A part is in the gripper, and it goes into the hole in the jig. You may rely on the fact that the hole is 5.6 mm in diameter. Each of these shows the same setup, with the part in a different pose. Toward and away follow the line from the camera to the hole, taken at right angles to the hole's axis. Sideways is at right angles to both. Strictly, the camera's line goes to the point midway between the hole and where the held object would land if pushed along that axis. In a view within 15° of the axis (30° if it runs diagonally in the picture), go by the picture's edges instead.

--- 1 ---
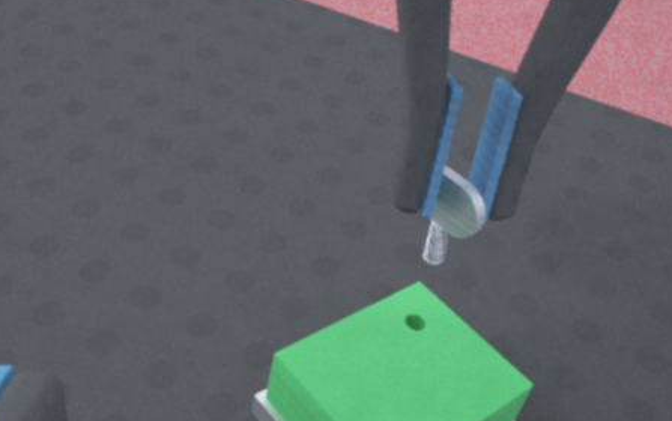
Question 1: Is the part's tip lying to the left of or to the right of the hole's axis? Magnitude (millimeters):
1.4 mm left

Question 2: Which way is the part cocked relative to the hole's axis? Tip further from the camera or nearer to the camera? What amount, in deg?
1.4° further

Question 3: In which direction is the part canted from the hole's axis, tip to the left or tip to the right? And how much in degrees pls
3.7° right
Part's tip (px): [433, 257]
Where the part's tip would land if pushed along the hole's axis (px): [405, 334]

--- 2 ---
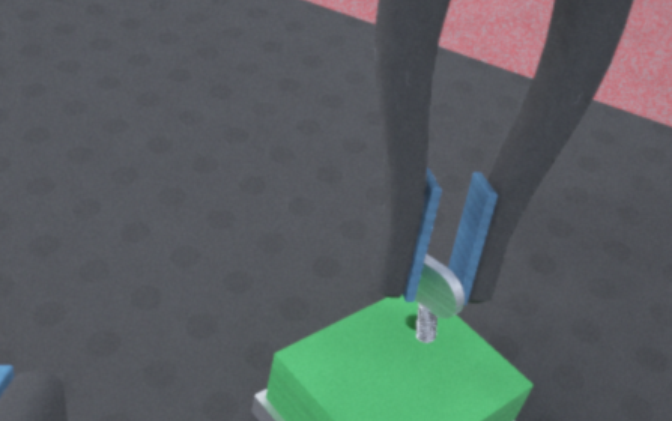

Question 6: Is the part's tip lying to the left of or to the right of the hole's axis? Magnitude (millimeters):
3.7 mm right

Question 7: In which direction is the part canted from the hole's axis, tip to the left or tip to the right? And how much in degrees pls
11.5° right
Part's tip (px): [426, 336]
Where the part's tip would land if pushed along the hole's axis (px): [421, 348]

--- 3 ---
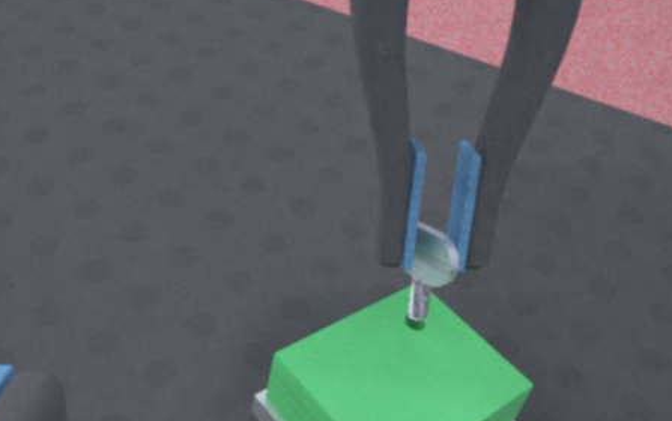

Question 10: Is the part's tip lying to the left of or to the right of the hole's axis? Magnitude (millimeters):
0.1 mm left

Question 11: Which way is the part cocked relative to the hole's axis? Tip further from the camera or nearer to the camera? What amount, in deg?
13.8° nearer

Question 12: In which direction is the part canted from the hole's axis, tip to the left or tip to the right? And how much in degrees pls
11.0° right
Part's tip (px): [417, 315]
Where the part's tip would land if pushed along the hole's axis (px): [411, 332]
